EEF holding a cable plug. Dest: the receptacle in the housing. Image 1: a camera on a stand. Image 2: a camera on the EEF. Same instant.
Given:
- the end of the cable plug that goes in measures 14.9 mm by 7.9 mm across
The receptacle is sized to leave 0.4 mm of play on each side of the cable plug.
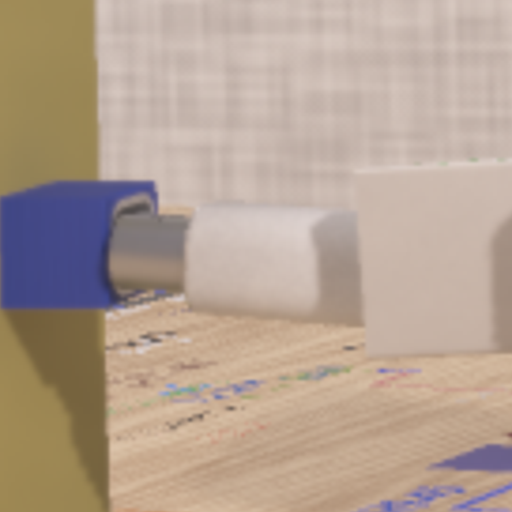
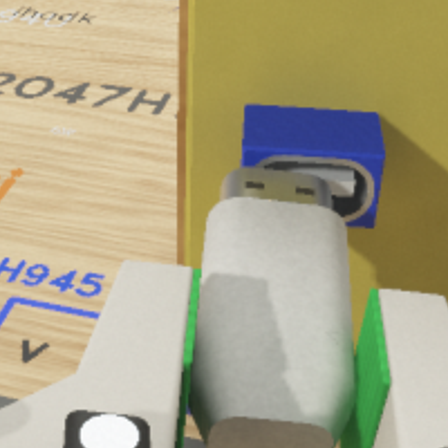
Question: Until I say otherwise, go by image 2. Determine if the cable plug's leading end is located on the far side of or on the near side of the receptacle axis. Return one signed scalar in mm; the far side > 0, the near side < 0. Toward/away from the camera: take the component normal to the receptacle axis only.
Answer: 0
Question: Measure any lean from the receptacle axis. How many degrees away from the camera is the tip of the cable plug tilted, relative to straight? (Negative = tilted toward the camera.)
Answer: -4°
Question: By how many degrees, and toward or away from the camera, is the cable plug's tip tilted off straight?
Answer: 4 degrees, toward the camera.
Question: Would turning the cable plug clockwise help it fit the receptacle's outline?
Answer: No.
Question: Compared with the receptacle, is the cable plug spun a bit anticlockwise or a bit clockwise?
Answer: clockwise
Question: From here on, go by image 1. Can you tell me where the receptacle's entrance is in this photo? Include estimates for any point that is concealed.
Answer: (133, 243)
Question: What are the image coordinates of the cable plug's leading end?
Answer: (129, 250)
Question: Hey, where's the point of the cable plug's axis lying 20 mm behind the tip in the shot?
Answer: (307, 264)
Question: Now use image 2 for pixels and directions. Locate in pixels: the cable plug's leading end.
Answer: (276, 192)
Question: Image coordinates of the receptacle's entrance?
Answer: (310, 189)
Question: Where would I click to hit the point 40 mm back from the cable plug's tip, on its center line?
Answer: (270, 427)
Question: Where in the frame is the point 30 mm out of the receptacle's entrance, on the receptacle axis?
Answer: (316, 338)
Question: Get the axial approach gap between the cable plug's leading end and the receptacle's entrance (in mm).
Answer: 1 mm
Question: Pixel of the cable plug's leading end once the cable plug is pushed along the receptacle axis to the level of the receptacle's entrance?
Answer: (276, 188)
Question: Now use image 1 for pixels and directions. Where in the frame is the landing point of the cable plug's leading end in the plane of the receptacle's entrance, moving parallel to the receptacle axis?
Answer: (120, 250)
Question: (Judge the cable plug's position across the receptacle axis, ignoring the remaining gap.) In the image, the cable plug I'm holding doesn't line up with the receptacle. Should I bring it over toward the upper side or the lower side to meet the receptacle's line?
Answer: upper
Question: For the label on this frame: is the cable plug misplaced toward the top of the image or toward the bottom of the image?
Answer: Bottom
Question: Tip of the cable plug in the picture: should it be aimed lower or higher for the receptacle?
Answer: lower
